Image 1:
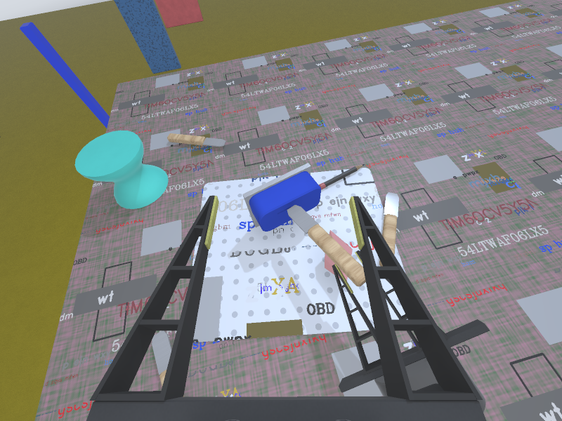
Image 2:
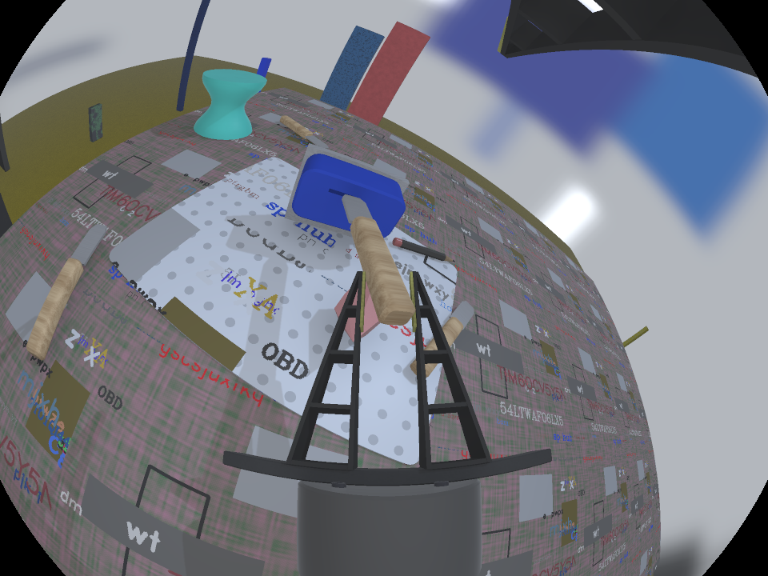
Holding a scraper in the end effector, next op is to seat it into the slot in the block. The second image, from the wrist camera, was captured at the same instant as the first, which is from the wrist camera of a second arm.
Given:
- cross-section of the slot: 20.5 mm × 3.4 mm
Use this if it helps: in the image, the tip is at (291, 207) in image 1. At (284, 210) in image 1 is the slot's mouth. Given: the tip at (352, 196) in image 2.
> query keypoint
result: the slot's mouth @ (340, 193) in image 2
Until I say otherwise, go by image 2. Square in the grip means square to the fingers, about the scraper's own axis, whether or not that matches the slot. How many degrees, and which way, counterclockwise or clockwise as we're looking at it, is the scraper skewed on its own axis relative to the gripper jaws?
24.8 degrees clockwise
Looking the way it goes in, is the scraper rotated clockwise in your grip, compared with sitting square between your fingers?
Yes
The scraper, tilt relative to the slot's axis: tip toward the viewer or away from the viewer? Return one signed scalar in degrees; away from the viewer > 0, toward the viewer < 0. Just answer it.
5.9
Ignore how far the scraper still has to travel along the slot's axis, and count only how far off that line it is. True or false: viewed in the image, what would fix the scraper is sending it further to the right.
False
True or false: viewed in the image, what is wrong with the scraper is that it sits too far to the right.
True
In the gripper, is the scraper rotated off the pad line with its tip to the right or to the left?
Left
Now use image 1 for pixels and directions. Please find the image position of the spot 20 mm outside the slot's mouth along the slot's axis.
(292, 222)
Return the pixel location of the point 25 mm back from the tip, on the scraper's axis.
(302, 219)
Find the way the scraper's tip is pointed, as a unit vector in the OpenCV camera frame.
[-0.55, -0.59, 0.59]
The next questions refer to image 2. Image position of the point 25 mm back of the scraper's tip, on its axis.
(357, 211)
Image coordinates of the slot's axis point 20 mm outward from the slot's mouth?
(340, 207)
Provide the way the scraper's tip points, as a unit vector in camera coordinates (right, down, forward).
[-0.26, -0.70, 0.66]
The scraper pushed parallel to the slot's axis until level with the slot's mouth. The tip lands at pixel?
(352, 195)
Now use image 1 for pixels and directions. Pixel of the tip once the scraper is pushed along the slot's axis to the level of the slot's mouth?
(290, 206)
